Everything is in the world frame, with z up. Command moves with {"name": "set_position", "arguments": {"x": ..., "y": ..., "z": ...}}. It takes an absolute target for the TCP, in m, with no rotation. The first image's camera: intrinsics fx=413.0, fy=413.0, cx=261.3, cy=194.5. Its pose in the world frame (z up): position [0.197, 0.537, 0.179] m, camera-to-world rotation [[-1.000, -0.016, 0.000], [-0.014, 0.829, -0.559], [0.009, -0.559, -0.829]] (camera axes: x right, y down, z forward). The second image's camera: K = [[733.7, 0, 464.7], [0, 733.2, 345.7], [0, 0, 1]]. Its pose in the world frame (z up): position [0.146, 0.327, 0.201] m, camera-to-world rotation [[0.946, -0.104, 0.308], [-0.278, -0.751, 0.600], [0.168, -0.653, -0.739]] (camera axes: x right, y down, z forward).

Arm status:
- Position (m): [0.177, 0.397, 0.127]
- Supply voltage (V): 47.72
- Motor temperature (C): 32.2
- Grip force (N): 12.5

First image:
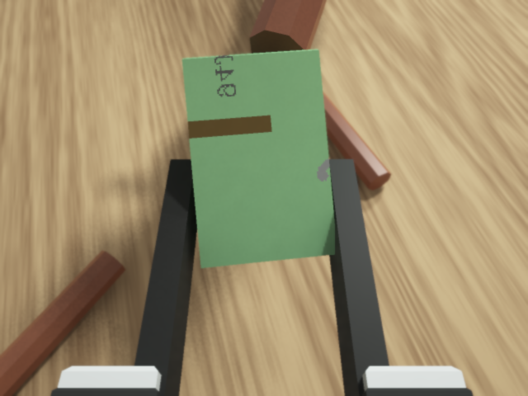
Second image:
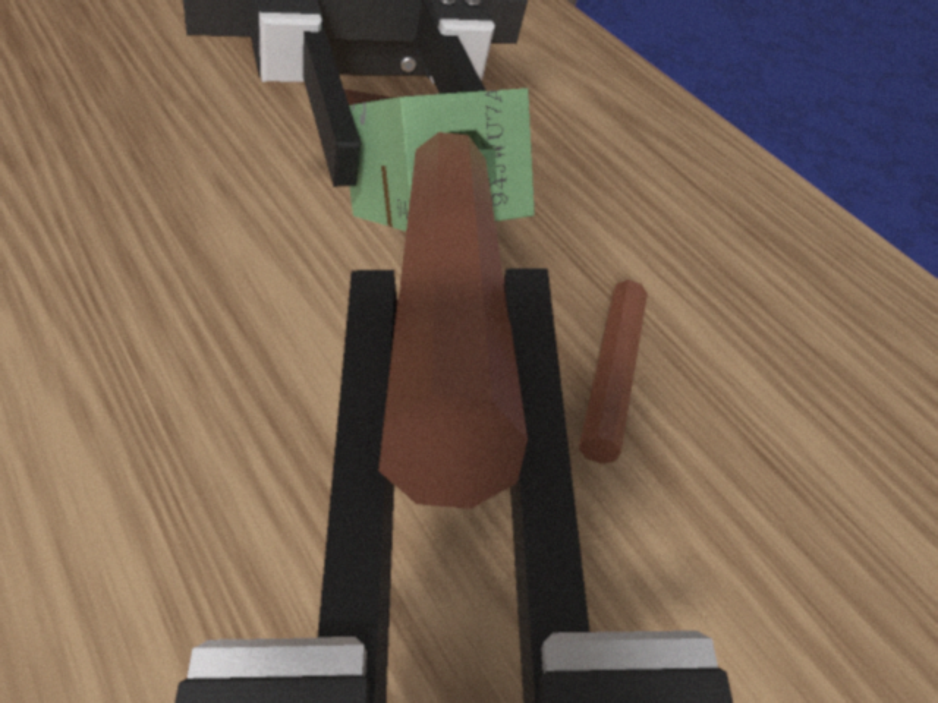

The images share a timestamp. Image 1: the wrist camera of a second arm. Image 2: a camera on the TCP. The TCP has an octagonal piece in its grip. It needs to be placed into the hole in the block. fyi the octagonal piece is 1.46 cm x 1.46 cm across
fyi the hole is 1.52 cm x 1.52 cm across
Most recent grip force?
12.5 N

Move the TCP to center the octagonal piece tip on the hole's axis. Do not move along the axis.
{"name": "set_position", "arguments": {"x": 0.183, "y": 0.397, "z": 0.127}}
